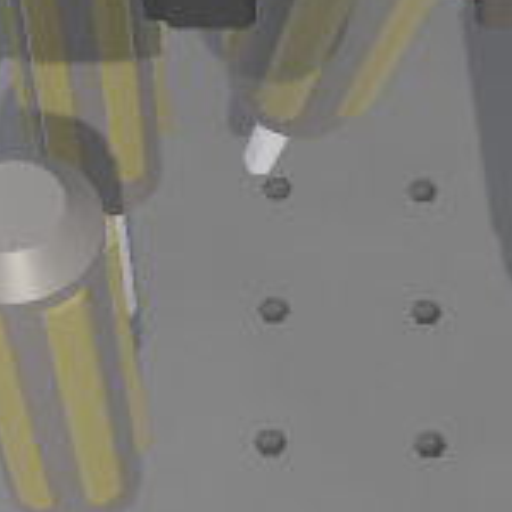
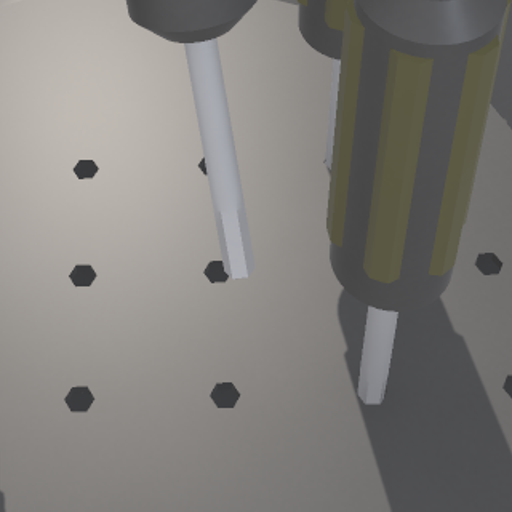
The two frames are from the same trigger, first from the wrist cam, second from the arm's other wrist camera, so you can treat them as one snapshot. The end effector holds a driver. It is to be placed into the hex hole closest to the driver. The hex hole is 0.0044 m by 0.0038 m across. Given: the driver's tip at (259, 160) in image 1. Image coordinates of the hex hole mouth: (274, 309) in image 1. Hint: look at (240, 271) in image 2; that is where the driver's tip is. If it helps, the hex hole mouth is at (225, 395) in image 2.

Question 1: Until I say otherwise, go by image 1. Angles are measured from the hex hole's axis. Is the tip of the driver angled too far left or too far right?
Too far left

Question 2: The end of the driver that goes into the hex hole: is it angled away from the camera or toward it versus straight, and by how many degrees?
Away from the camera, 21°

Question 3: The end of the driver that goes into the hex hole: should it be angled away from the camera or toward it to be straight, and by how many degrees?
Toward the camera, 21°

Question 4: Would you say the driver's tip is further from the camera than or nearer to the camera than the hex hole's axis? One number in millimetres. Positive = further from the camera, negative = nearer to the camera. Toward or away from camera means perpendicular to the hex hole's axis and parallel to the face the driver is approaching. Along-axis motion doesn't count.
1

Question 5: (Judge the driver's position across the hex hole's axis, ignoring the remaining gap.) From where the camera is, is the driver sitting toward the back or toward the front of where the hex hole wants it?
back

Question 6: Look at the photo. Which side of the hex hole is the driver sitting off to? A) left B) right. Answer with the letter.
A

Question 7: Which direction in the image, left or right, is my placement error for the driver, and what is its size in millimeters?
Left, 2 mm
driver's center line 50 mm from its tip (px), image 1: (318, 22)
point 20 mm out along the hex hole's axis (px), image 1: (273, 228)
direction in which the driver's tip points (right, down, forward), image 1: [-0.17, 0.27, 0.95]
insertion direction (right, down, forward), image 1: [-0.04, 0.60, 0.80]
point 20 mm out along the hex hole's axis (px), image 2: (225, 318)
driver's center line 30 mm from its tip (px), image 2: (203, 58)
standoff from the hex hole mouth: 33 mm
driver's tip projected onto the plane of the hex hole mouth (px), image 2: (237, 403)
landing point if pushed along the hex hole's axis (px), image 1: (261, 301)

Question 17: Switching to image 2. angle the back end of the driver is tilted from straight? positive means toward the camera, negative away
-20°

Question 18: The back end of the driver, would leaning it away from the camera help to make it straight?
No
